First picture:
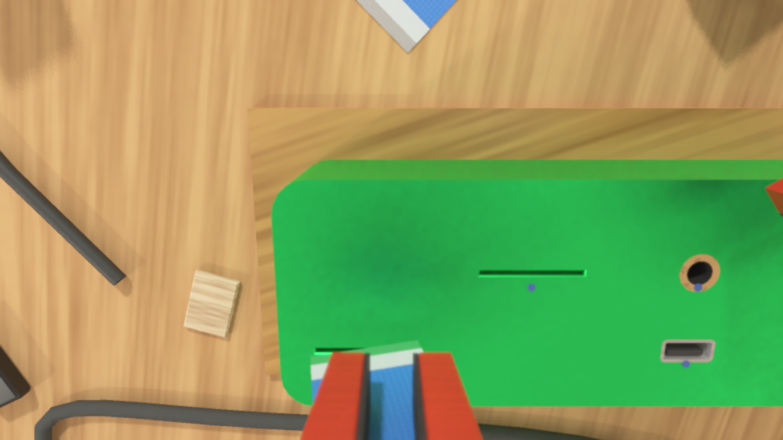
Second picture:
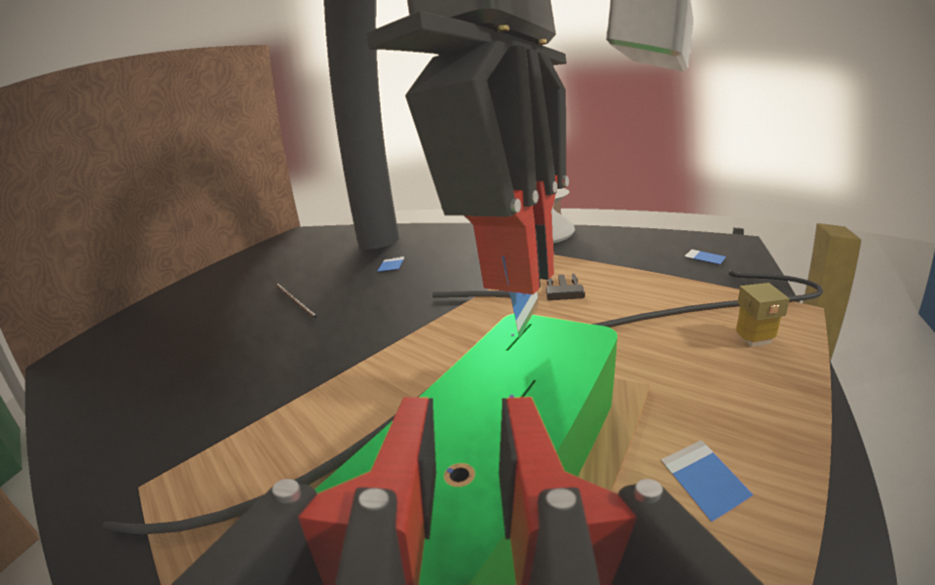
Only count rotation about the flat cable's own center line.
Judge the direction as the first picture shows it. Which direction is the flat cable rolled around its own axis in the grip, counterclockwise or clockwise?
counterclockwise
